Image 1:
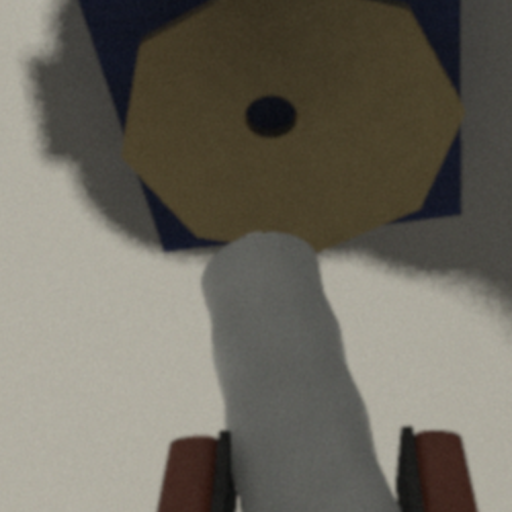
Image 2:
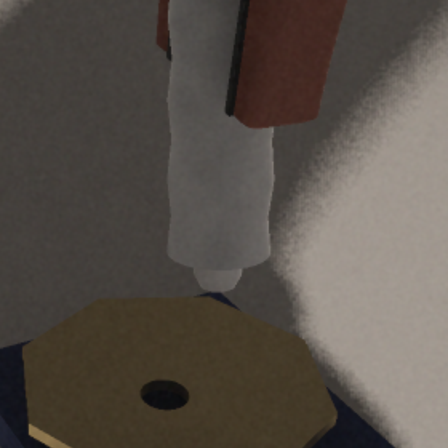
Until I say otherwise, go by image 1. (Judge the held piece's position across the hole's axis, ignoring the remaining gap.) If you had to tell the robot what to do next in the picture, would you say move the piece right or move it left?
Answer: I'd say move it right.
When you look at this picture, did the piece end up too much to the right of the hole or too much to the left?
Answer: left
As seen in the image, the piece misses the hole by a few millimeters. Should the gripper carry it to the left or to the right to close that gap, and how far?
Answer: To the right, 2.5 mm
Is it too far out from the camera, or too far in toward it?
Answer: Too far out from the camera, 6.1 mm.
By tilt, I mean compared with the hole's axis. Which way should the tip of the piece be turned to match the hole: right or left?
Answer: Right
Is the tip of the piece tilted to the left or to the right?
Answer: The tip is tilted to the left.
